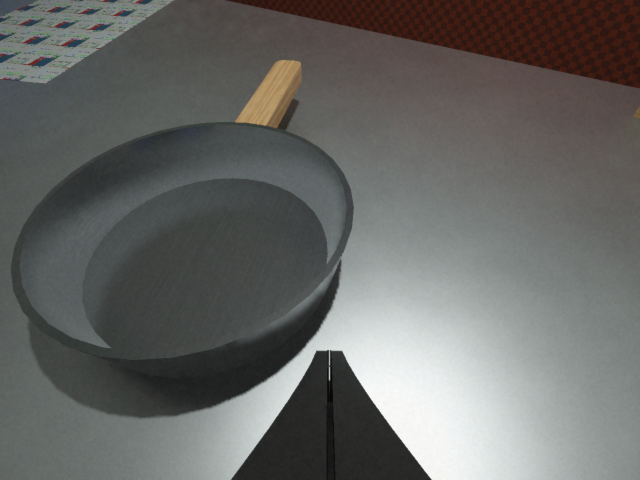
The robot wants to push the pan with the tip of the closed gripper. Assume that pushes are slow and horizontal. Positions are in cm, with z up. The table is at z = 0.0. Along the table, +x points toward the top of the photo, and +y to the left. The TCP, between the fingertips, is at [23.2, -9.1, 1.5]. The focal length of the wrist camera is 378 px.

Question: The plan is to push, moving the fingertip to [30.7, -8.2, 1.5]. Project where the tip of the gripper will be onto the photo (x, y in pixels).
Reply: [312, 236]

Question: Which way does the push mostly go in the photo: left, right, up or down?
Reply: up

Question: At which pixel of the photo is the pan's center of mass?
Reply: [210, 232]

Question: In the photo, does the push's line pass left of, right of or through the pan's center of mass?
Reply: Right of it

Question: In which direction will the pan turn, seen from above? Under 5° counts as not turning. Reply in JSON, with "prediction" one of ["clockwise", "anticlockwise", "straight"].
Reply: {"prediction": "anticlockwise"}

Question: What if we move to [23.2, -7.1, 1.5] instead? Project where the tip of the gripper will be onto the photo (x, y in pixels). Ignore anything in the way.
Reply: [282, 367]

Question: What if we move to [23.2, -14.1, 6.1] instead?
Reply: [483, 305]

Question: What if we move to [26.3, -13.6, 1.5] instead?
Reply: [425, 303]
